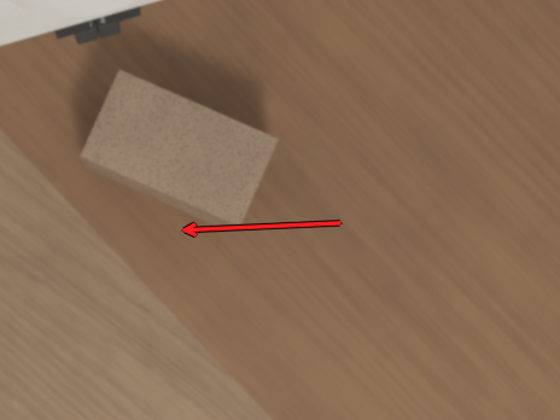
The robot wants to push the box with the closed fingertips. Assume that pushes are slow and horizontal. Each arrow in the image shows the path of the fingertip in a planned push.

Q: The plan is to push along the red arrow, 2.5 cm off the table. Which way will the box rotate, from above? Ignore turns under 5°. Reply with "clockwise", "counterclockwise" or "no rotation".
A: clockwise
